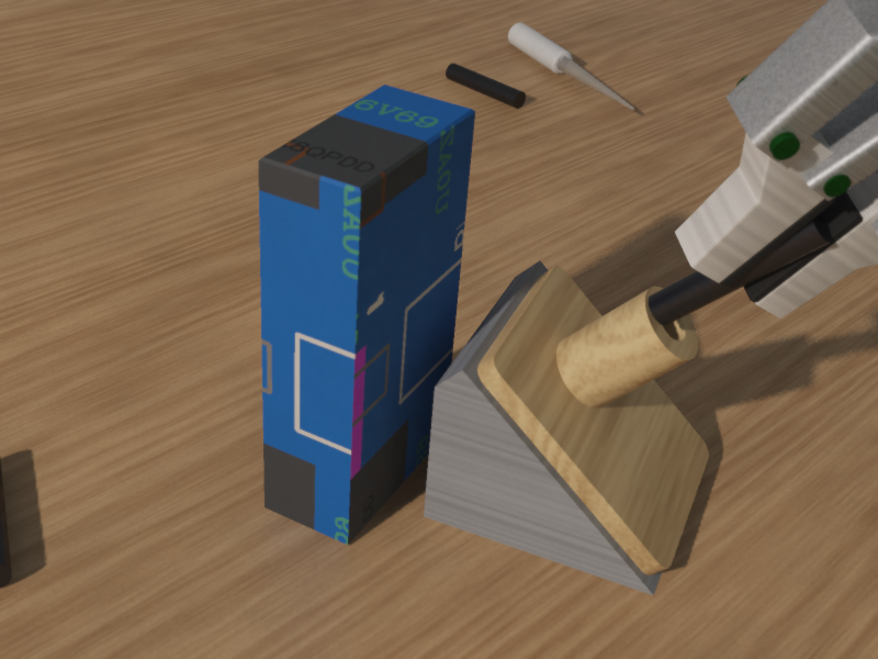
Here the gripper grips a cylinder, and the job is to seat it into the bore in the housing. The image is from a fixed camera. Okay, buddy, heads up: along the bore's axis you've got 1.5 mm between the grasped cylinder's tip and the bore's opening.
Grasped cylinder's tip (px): (658, 310)
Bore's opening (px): (672, 322)
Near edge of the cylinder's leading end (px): (651, 314)
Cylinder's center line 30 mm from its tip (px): (793, 240)
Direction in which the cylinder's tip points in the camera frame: [-0.70, 0.41, 0.59]
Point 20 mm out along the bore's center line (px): (755, 276)
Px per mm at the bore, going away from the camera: 2.3
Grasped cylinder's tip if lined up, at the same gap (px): (677, 319)
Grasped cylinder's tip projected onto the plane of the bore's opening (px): (652, 313)

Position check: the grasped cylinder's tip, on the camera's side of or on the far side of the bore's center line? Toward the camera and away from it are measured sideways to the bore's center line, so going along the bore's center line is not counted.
Camera's side

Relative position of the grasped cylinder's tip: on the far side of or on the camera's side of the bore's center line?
Camera's side

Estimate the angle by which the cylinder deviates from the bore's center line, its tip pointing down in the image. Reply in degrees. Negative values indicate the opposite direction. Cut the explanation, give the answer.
-2
